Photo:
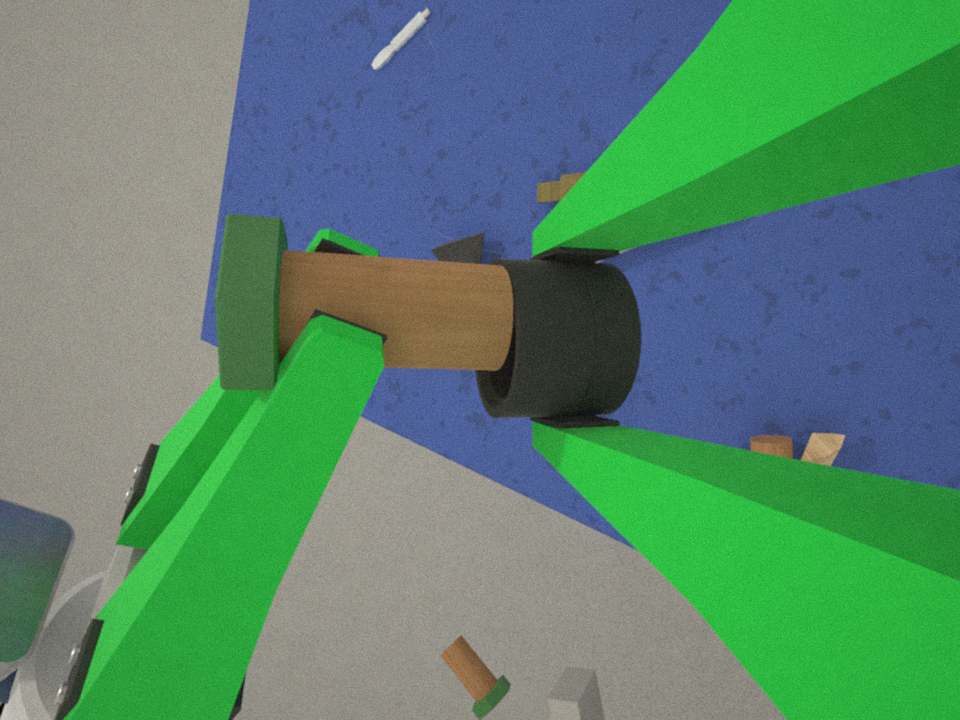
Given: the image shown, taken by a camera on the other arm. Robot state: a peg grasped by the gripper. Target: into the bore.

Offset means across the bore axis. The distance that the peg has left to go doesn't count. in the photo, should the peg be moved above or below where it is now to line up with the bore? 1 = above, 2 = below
2
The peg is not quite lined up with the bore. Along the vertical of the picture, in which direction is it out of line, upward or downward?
Upward
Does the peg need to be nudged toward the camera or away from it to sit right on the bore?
Away from it
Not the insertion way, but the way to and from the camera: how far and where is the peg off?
3.7 mm too close to the camera
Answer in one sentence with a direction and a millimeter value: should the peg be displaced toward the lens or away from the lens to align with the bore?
It should be displaced 3.7 mm away from the lens.
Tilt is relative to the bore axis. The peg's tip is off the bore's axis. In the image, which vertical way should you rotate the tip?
Up
